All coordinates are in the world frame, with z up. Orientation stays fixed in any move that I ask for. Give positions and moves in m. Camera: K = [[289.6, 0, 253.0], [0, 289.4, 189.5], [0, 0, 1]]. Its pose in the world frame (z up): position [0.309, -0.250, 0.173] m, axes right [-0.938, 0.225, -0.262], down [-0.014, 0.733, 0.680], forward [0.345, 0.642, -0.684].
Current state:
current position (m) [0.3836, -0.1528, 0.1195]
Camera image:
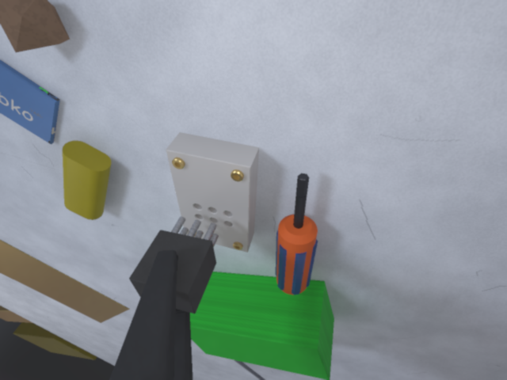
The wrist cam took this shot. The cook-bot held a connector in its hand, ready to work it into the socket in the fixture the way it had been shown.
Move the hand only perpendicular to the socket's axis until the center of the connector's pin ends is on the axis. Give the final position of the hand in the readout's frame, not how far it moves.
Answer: [0.3799, -0.1517, 0.1195]
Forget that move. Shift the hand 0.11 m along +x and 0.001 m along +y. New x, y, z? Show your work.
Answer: Now at [0.3836, -0.1528, 0.1195]
Move by [0.1100, 0.0010, 0.0000]
x: 0.3836 + 0.1100 = 0.4936
y: -0.1528 + 0.0010 = -0.1518
z: 0.1195 + 0.0000 = 0.1195
Final answer: [0.4936, -0.1518, 0.1195]
